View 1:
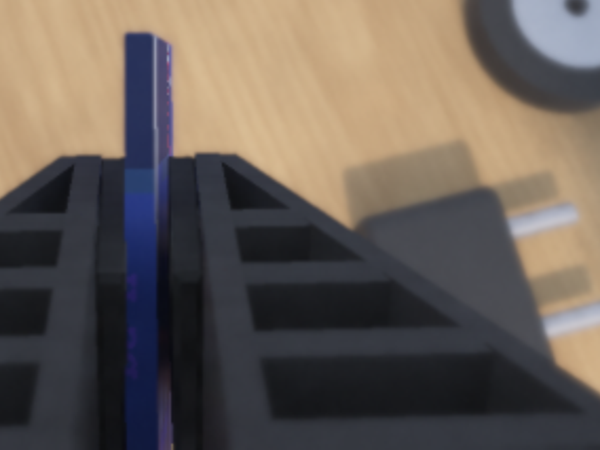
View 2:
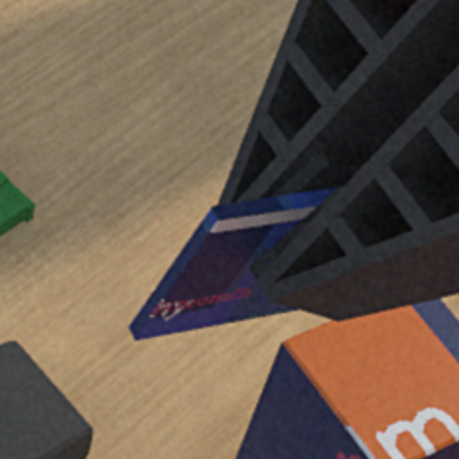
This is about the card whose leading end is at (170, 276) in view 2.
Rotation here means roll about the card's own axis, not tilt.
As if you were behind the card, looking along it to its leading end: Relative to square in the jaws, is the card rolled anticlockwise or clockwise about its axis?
Anticlockwise
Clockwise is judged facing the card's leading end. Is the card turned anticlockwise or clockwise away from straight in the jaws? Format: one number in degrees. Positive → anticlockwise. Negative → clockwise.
-4
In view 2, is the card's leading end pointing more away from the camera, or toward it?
Toward
